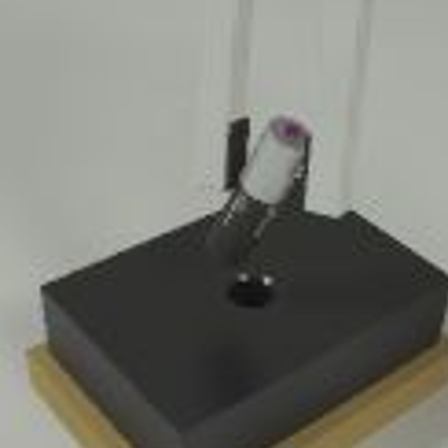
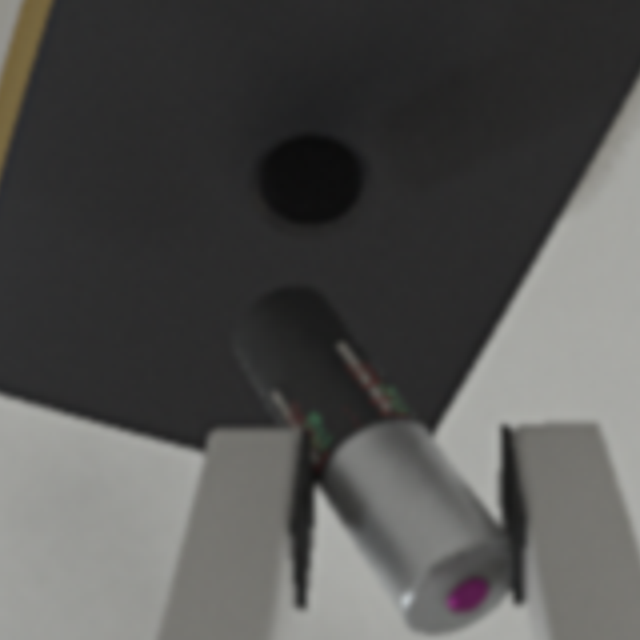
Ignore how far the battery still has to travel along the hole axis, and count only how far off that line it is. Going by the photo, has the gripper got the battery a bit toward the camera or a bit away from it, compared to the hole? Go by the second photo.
A bit away from the camera, 9 mm.

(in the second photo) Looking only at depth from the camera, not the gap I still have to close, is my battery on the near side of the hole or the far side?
It's on the far side.

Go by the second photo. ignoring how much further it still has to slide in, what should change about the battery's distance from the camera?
make it closer

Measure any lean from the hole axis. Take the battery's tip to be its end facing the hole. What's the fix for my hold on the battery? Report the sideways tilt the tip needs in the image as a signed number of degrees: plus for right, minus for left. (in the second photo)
22°

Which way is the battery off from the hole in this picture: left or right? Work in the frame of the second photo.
left

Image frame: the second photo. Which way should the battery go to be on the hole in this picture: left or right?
right

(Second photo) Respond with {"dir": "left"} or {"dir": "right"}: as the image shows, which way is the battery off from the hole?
{"dir": "left"}
